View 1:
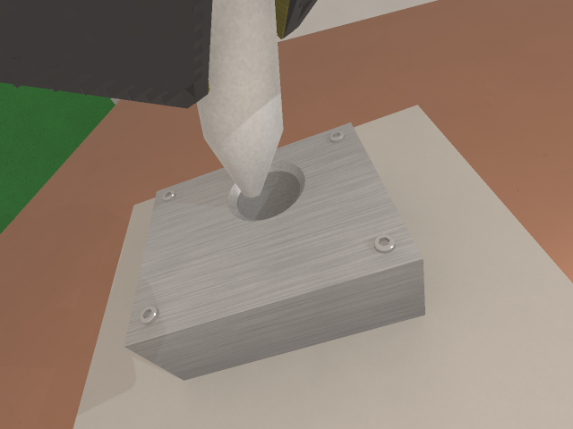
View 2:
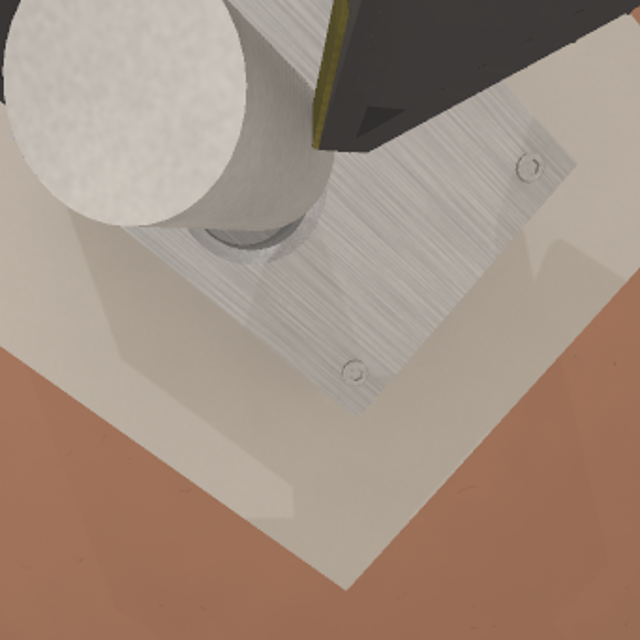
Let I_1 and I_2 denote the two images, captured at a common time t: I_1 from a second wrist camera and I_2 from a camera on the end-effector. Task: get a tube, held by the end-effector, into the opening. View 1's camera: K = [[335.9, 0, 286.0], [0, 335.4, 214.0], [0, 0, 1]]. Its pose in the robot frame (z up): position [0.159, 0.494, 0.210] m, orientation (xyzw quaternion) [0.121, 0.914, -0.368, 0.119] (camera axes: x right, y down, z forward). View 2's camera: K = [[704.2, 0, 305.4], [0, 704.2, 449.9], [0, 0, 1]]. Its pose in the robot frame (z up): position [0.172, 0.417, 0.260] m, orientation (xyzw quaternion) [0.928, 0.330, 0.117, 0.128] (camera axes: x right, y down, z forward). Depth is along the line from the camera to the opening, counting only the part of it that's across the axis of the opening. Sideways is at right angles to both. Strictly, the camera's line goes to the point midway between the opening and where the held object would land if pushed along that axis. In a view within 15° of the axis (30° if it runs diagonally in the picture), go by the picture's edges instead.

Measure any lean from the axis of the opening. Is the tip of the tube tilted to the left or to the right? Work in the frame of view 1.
The tip is tilted to the left.
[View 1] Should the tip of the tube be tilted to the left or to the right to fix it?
The tip should be tilted to the right.
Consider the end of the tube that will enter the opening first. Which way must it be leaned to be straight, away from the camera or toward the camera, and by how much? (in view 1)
Away from the camera, 7.5°
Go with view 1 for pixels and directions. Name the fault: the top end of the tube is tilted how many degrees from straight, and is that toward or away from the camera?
7.5 degrees away from the camera
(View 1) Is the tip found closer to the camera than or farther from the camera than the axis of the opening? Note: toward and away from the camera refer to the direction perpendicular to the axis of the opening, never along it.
Closer
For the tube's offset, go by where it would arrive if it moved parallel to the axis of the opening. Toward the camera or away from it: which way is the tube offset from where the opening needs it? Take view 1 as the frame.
Toward
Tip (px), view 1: (252, 192)
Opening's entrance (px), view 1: (265, 189)
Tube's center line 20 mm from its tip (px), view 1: (241, 114)
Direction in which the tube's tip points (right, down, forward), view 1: [0.06, 0.83, 0.56]
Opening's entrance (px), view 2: (250, 184)
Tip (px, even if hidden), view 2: (289, 163)
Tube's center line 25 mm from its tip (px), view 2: (235, 139)
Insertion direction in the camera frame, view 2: [-0.13, -0.31, 0.94]
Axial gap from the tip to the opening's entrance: 4.6 mm
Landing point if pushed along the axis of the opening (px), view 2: (286, 165)
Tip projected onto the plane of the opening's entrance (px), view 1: (258, 205)
